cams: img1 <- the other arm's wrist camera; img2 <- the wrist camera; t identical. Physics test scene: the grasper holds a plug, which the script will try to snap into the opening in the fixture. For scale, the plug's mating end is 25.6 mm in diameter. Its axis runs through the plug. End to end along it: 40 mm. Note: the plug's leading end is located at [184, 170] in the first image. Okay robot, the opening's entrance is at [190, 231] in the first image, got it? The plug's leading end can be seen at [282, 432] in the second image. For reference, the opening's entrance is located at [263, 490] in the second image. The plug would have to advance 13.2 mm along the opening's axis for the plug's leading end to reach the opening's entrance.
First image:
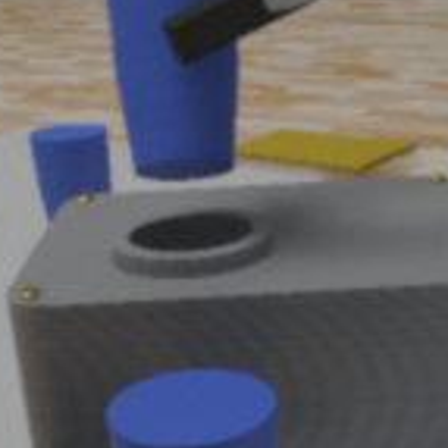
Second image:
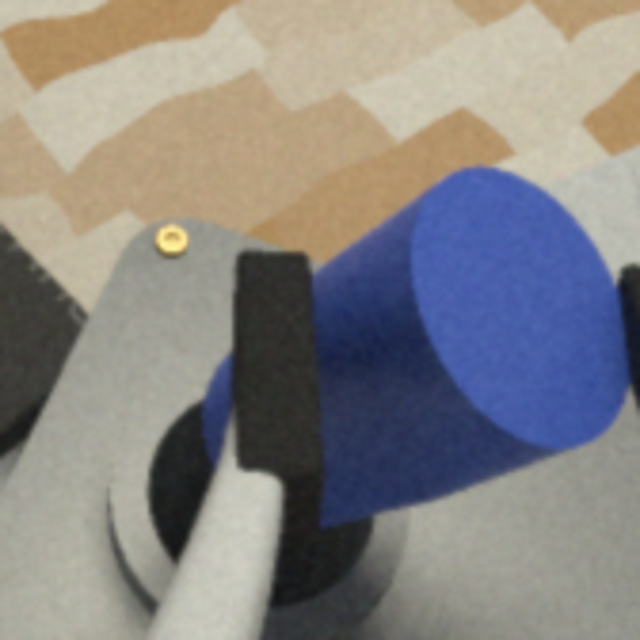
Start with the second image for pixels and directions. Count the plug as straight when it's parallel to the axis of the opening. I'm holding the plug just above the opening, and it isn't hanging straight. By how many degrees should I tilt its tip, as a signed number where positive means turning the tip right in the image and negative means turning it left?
27°
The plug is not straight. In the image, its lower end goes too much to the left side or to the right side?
left
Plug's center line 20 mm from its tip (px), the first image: [177, 75]
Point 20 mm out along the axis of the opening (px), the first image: [181, 137]
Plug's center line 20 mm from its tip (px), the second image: [395, 371]
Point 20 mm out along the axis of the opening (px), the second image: [290, 400]
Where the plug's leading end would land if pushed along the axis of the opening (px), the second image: [264, 490]
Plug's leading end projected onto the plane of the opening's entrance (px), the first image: [190, 231]
